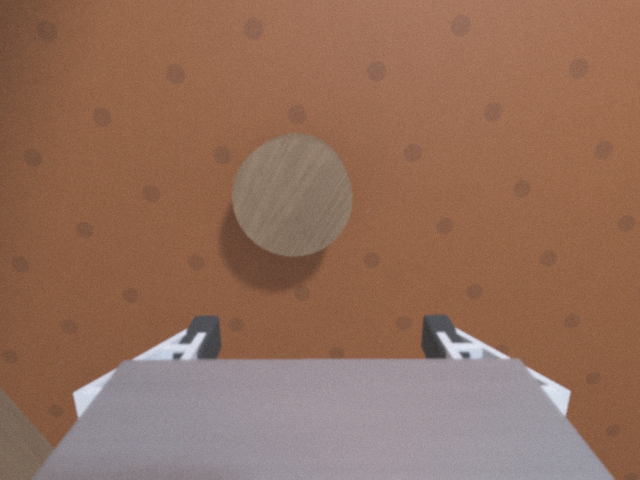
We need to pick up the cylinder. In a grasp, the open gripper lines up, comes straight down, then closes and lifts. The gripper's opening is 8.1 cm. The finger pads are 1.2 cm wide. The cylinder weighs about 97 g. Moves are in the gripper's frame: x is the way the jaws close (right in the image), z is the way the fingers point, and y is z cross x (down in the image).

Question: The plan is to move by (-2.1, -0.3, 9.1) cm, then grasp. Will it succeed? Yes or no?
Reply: No

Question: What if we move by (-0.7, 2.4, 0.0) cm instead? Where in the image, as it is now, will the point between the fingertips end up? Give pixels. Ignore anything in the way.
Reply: (304, 382)

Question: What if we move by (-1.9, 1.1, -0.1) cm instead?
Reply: (274, 358)
